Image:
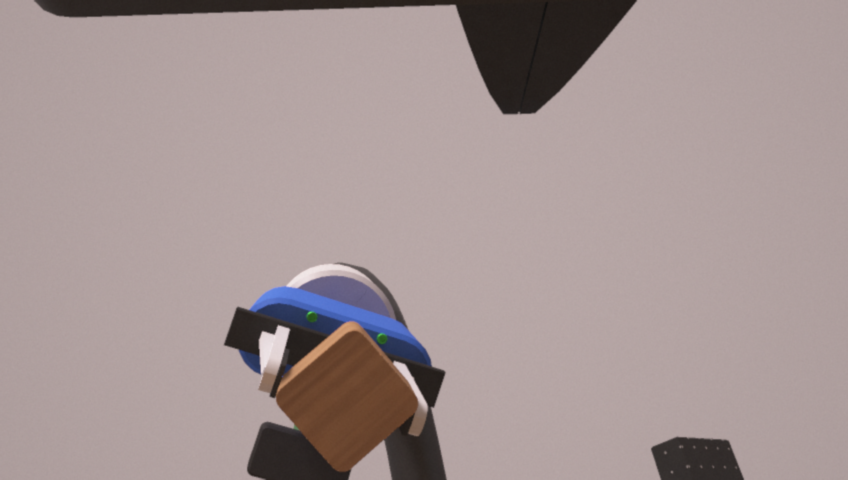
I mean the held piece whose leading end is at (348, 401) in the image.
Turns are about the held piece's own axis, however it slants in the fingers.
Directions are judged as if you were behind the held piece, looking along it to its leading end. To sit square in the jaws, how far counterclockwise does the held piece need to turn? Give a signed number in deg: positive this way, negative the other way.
-31
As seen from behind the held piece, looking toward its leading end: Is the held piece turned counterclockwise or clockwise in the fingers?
counterclockwise
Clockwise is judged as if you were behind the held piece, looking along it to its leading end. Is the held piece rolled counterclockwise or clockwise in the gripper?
counterclockwise
